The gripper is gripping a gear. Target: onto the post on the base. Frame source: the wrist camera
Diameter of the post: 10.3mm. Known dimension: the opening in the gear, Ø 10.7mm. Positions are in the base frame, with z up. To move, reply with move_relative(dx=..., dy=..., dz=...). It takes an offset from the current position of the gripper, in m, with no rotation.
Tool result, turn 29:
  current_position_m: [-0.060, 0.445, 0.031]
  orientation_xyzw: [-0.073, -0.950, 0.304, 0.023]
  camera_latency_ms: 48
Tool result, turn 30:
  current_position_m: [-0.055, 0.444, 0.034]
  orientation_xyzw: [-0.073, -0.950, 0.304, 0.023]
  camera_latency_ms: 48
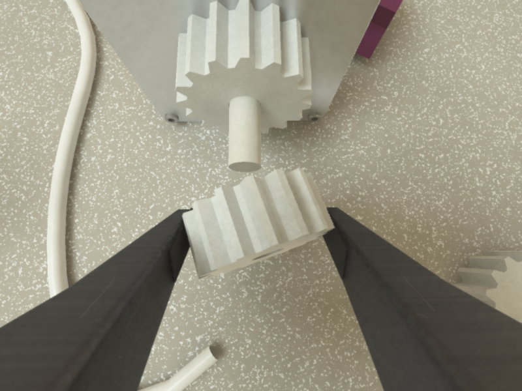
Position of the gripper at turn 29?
[-0.060, 0.445, 0.031]

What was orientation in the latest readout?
[-0.073, -0.950, 0.304, 0.023]
